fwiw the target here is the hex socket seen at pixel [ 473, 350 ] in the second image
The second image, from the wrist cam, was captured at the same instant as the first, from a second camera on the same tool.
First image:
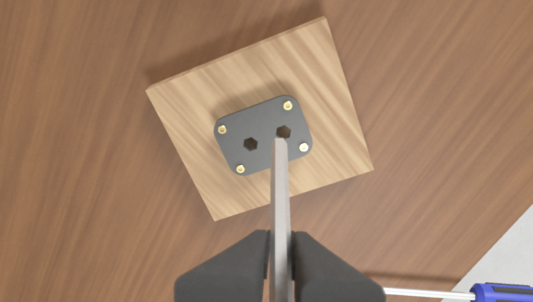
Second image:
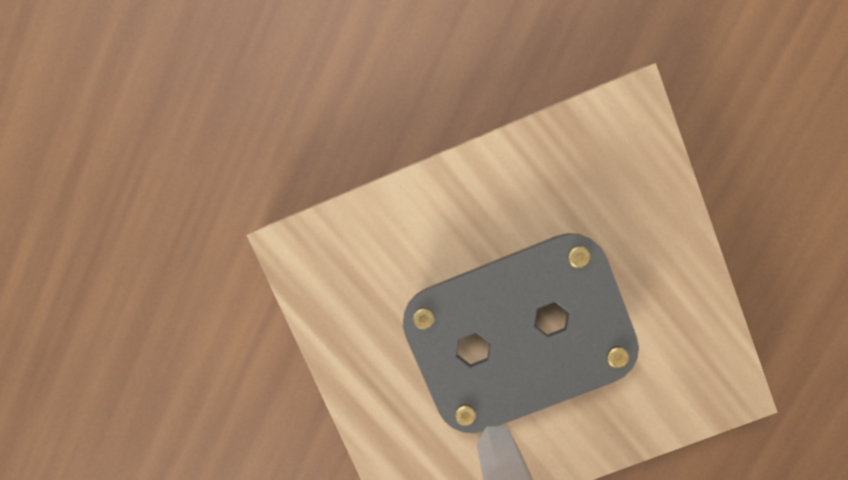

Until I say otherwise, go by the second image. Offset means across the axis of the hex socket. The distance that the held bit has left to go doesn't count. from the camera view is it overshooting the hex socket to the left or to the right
to the right
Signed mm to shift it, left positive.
1 mm
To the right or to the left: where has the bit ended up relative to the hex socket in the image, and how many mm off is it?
To the right, 1 mm
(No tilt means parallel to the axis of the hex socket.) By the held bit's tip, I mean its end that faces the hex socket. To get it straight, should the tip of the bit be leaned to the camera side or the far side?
Lean it 14.1° to the camera side.
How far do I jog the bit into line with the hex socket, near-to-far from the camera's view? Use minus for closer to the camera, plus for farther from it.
-7 mm
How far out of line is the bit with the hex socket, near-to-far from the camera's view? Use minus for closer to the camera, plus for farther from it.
+7 mm
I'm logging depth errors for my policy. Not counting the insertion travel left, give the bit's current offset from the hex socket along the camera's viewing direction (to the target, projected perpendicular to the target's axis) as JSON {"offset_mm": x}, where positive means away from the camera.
{"offset_mm": 7}
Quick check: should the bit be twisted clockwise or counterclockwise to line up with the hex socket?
counterclockwise
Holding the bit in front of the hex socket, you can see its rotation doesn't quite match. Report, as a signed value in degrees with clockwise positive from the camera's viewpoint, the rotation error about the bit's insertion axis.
+22.3 degrees
